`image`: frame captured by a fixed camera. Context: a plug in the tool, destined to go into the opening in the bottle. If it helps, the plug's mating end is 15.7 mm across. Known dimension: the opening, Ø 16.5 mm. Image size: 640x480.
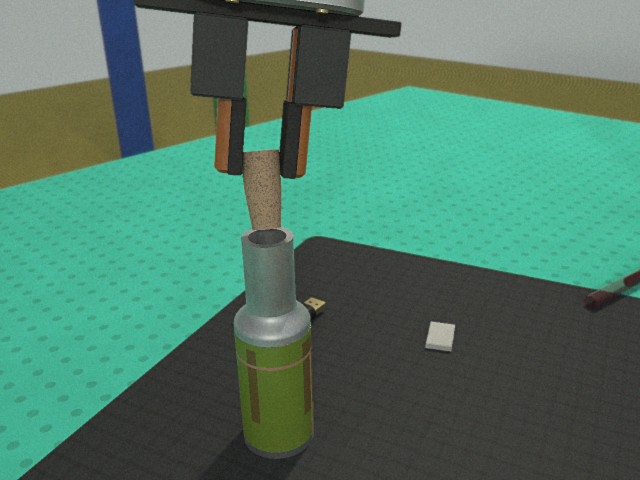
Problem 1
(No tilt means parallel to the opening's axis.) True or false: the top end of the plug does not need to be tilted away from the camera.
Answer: True
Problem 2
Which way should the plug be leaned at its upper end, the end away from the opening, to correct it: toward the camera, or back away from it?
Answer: Toward the camera
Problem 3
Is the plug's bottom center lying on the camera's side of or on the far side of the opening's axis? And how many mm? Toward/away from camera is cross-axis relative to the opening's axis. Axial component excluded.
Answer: 0.0 mm
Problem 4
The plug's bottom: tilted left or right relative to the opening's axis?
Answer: right
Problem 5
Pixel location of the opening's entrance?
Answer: (267, 236)
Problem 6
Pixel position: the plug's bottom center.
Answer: (266, 228)
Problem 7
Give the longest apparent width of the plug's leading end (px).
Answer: 29
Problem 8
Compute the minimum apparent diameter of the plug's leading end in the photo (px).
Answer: 2
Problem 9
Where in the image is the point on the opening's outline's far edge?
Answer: (266, 228)
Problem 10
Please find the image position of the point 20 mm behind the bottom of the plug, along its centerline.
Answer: (262, 181)
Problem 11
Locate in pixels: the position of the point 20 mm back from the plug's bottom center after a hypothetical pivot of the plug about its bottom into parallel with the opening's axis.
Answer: (264, 184)
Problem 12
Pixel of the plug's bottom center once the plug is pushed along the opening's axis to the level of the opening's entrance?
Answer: (267, 236)
